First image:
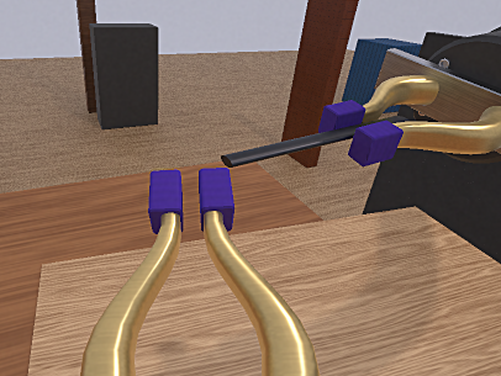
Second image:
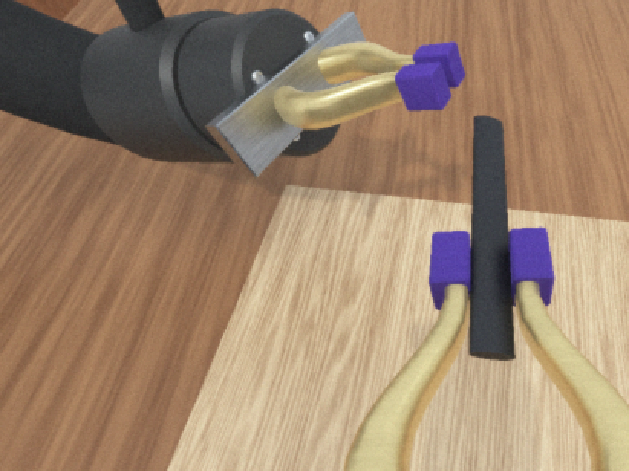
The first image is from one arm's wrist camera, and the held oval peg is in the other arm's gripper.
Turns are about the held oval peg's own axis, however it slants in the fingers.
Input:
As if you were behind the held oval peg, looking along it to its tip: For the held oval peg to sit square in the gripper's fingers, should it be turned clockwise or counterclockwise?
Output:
Counterclockwise
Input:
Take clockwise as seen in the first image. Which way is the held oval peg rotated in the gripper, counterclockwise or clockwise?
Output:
Counterclockwise
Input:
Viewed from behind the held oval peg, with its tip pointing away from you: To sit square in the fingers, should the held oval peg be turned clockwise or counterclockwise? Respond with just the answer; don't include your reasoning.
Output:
Counterclockwise
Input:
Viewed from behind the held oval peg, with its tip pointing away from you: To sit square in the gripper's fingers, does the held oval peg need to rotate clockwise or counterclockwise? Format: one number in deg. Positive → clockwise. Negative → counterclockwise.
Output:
-19
